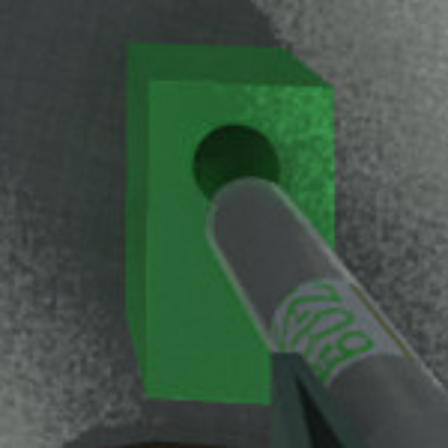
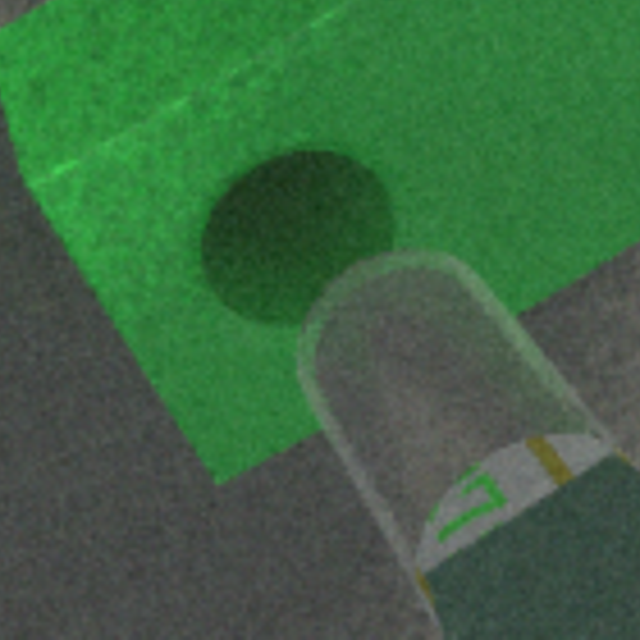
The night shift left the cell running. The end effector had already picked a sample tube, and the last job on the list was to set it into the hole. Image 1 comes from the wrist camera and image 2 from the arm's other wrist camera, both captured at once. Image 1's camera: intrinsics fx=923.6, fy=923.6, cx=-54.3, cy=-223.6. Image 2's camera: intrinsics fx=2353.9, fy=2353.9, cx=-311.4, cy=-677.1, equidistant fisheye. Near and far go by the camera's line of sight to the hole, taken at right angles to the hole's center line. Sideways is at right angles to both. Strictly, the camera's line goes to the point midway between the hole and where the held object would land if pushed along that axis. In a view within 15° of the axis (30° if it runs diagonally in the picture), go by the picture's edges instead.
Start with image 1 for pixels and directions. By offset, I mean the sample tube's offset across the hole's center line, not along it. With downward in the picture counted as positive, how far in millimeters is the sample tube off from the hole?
+2.6 mm
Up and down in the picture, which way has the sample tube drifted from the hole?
Down
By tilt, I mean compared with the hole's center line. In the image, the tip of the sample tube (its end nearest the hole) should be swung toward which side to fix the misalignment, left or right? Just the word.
right
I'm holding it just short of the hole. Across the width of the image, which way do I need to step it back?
To the right.
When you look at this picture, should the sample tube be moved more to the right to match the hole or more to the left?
right
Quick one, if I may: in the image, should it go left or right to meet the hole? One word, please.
right
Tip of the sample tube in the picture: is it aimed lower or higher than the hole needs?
higher
